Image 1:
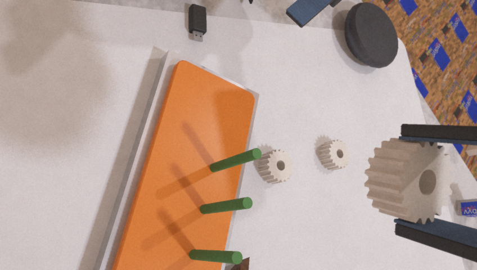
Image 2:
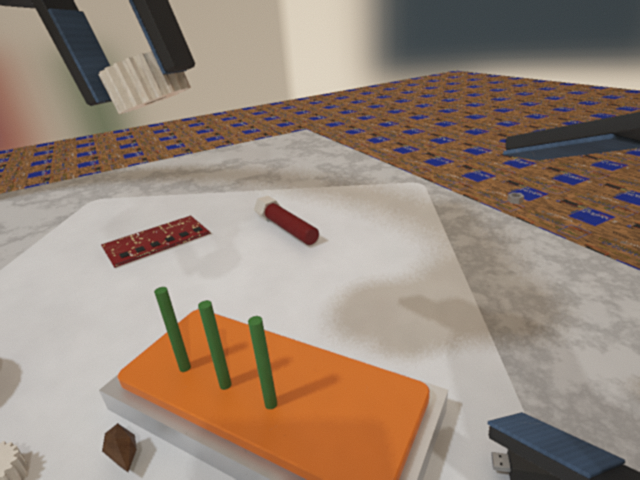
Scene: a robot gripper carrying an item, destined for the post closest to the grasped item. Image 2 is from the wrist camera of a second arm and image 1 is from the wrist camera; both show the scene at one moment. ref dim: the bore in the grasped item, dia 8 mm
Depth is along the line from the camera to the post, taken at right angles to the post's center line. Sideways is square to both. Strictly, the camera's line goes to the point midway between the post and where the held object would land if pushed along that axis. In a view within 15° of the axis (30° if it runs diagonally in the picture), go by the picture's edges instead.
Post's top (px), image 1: (247, 202)
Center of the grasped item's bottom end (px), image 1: (392, 176)
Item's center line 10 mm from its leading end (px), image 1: (418, 180)
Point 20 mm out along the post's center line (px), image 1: (270, 199)
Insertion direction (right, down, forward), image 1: [-0.52, 0.23, 0.82]
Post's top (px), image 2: (204, 304)
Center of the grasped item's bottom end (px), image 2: (155, 100)
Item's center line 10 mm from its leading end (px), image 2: (141, 71)
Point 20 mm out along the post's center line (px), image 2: (195, 266)
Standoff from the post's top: 0.0883 m
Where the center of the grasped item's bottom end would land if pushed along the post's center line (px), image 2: (207, 305)
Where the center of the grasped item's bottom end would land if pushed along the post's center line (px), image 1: (248, 199)
